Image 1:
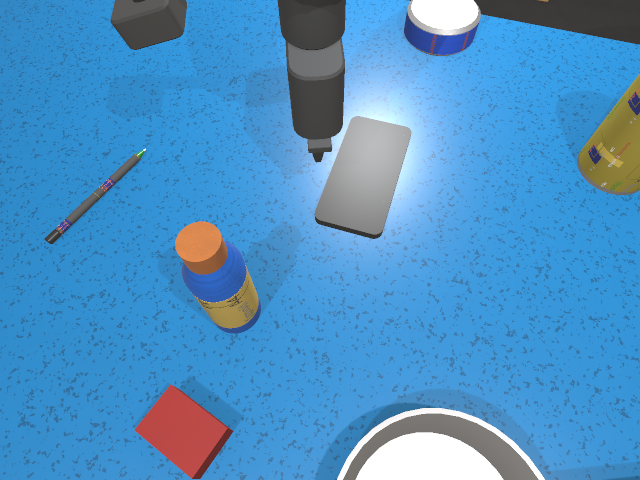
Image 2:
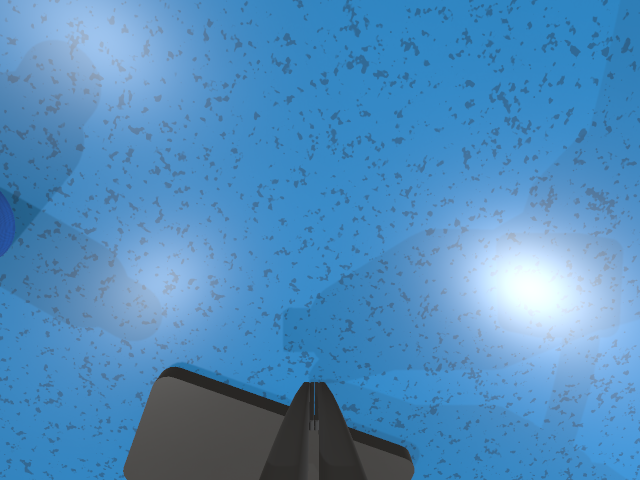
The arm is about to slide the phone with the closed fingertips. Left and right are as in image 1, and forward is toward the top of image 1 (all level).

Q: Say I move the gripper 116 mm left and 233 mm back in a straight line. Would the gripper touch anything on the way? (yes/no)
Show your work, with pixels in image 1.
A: Path of the gripper's tip: (317, 158) to (165, 400)
Height above the table: 4 mm to 4 mm
After 103 mm, the body of the gripper hits the bottle at (241, 256).
Answer: yes
